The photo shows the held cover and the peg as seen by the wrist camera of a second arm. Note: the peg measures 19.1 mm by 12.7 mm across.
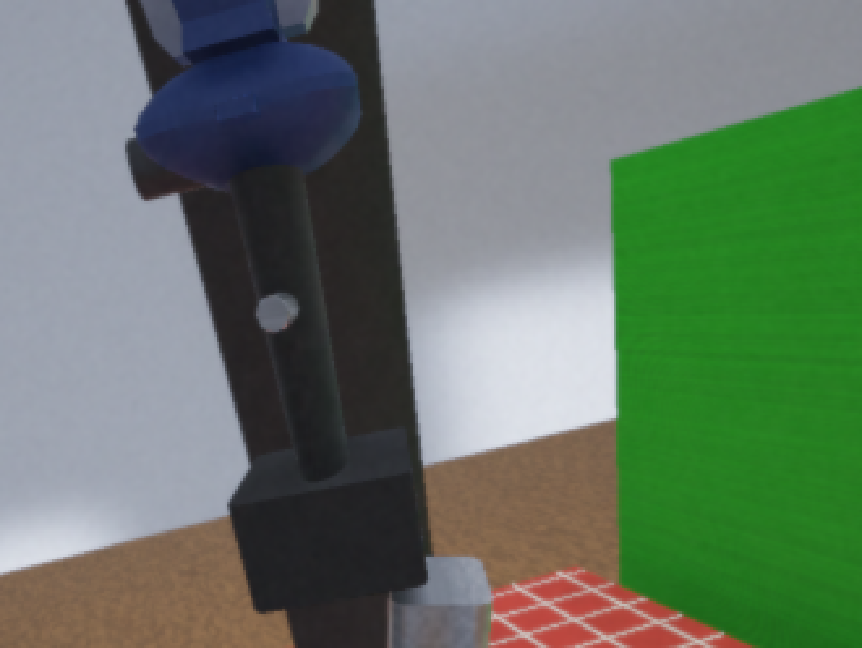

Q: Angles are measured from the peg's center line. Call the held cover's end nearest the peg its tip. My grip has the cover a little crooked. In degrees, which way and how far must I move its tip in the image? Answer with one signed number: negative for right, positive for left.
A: 10°
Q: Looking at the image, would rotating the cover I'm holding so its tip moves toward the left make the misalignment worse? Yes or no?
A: No
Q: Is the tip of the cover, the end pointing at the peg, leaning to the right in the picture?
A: Yes
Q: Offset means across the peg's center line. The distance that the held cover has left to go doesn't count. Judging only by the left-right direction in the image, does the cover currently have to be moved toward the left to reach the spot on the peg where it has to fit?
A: No
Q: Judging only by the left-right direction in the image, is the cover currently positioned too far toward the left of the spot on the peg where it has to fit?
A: Yes
